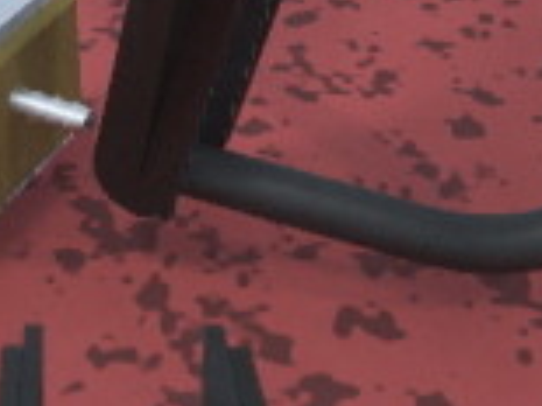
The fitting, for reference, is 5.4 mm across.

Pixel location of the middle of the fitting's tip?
(89, 123)
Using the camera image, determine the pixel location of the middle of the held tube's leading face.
(101, 143)
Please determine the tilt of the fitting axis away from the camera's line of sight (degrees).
64
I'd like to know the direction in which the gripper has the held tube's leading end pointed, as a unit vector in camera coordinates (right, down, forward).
[-0.94, -0.25, 0.24]
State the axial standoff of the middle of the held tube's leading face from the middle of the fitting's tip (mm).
2
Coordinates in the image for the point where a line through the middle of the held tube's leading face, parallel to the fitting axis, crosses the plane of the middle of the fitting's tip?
(90, 139)
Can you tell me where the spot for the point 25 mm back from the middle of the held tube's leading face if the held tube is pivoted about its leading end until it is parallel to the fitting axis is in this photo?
(238, 186)
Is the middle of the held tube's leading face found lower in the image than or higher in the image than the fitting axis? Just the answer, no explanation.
Lower
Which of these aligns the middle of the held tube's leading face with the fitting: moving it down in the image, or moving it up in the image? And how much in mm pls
3 mm up
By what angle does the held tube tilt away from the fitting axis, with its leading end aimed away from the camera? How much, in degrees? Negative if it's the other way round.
-13
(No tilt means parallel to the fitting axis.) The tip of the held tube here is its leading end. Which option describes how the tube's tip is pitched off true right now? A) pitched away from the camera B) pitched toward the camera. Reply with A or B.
B
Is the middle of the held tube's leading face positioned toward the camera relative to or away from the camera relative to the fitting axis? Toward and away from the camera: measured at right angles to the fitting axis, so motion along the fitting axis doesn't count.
Away
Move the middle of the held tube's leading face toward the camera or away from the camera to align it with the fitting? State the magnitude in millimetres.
2 mm toward
